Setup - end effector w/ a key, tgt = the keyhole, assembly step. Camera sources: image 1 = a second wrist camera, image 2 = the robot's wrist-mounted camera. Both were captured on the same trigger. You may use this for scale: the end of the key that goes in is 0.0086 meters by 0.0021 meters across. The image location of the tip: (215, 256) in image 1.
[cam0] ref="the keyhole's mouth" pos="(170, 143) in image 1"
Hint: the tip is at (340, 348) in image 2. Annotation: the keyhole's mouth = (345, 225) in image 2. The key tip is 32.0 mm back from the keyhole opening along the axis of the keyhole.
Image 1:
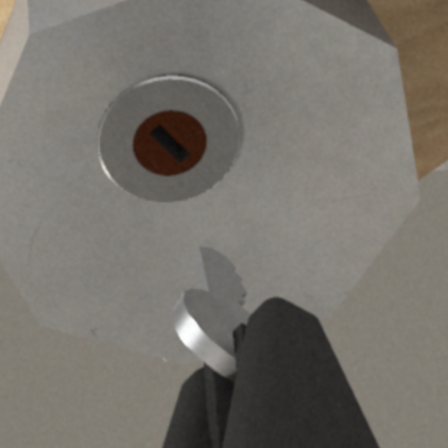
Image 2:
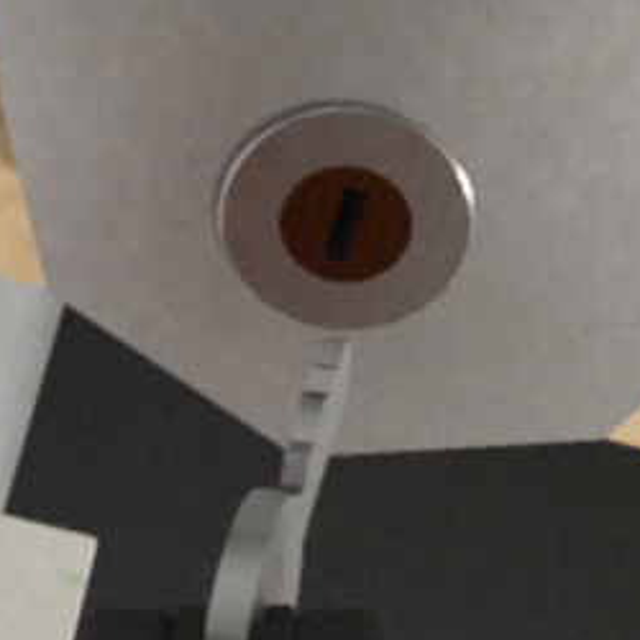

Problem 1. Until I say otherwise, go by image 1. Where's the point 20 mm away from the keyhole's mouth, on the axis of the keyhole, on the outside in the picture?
(183, 203)
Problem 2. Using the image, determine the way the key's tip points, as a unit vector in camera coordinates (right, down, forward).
[-0.13, -0.51, 0.85]
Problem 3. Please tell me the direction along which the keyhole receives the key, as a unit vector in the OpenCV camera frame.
[-0.18, -0.71, 0.68]
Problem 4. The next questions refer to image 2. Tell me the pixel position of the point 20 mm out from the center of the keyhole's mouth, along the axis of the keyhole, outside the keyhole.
(339, 323)
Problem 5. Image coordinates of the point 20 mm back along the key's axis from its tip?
(288, 510)
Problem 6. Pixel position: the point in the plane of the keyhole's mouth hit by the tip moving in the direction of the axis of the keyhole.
(350, 185)
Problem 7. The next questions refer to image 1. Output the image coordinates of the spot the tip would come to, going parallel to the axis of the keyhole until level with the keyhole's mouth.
(189, 156)
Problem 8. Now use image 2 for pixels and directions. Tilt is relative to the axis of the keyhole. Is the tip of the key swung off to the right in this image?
Yes.
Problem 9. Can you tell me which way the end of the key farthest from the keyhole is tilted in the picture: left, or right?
Left
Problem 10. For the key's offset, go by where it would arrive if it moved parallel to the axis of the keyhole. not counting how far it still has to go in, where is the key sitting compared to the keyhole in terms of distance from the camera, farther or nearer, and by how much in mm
nearer, 5 mm
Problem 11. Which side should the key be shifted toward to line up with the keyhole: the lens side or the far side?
the far side
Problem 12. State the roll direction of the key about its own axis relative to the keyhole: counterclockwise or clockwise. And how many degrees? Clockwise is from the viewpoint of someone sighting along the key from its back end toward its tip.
15° counterclockwise
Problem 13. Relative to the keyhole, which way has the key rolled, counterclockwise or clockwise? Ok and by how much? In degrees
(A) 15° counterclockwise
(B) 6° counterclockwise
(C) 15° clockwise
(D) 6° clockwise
A
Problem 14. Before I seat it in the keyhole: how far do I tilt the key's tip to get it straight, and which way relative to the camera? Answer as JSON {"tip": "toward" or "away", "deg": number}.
{"tip": "away", "deg": 12}
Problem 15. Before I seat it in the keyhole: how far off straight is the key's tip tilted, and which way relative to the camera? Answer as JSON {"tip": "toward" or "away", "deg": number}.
{"tip": "toward", "deg": 12}
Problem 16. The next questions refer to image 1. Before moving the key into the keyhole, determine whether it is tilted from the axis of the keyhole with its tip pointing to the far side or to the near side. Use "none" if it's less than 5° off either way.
far side
